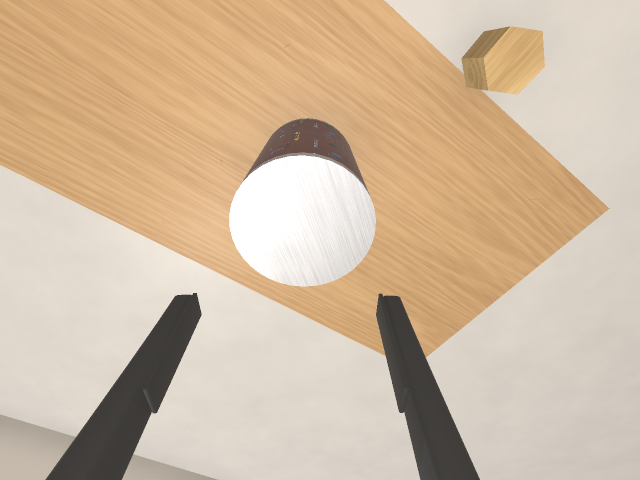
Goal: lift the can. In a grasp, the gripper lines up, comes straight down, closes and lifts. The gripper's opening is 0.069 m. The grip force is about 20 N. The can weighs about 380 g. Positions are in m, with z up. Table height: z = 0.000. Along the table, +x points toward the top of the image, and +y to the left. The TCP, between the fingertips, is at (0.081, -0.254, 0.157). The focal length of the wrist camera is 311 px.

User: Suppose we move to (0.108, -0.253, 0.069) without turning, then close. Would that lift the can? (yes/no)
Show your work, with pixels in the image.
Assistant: Open fingertips: (237, 166) and (353, 168)
Their height above the table: 0.069 m
Way in: a finger hits the can at (362, 202).
Answer: no
